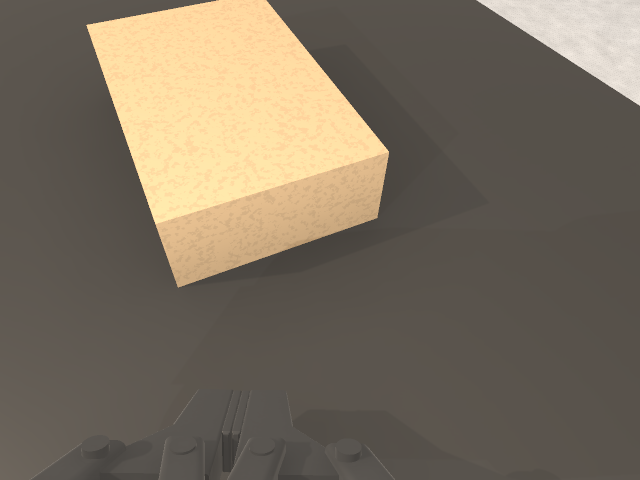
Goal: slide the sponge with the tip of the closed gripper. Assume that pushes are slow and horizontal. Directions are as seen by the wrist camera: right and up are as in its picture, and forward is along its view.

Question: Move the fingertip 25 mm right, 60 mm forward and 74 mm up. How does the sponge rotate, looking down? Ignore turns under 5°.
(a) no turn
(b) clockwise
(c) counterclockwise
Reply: c

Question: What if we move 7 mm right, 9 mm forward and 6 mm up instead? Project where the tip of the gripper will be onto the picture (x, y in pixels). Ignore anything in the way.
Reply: [276, 372]
